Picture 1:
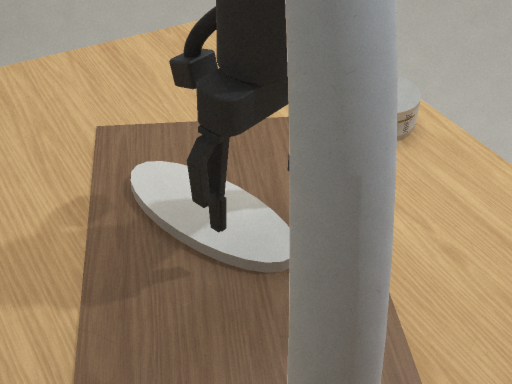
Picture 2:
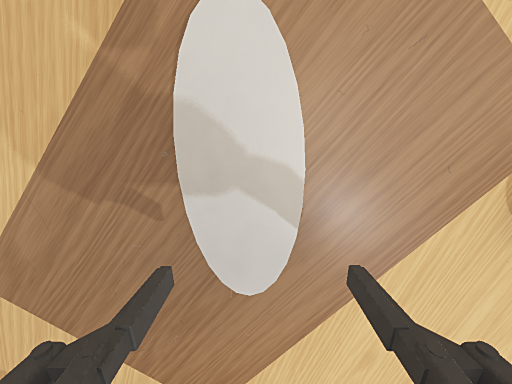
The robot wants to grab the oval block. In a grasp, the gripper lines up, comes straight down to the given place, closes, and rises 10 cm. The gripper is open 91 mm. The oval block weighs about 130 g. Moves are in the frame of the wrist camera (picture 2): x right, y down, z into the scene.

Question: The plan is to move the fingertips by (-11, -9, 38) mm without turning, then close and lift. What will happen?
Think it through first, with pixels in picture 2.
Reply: Open fingertips: (181, 240) and (306, 239)
Their height above the table: 6 mm
Way in: clear.
The fingers overlap it by 6 mm from their tips.
Width at the pads: 69 mm
Once gripped, the pads press on it about 10° from head-on.
Weight: about 130 g
Center of mass: (242, 171), 50 mm horizontally from the middle of where it's gripped
The pads can hold that.
Answer: It's held firmly, and lifts cleanly.
